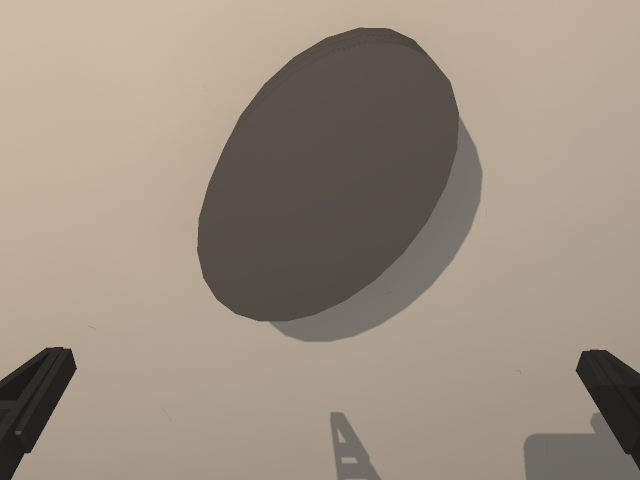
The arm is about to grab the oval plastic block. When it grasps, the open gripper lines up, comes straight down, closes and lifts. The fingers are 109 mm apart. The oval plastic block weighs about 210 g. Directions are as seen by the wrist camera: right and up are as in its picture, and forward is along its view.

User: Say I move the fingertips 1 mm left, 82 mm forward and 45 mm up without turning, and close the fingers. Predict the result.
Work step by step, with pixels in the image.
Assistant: Open fingertips: (173, 187) and (466, 190)
Their height above the table: 23 mm
Way in: clear.
The fingers overlap it by 10 mm from their tips.
Width at the pads: 84 mm
Once gripped, the pads press on it about 20° from head-on.
Weight: about 210 g
Center of mass: (320, 183), 1 mm horizontally from the middle of where it's gripped
The pads can hold that.
Answer: It's held firmly, and lifts cleanly.

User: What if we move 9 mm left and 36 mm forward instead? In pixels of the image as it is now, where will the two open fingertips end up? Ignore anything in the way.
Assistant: (102, 329) and (484, 331)
